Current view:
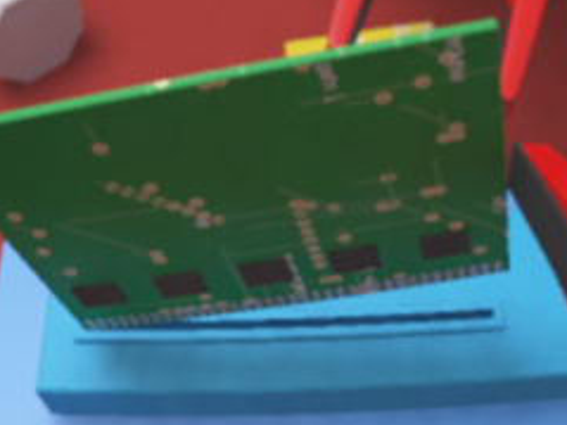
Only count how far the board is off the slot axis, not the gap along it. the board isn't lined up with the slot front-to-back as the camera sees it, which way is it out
forward, toward the camera

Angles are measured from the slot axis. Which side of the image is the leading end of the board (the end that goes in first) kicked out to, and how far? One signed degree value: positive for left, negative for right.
-10°

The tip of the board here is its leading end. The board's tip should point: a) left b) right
a

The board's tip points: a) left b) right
b
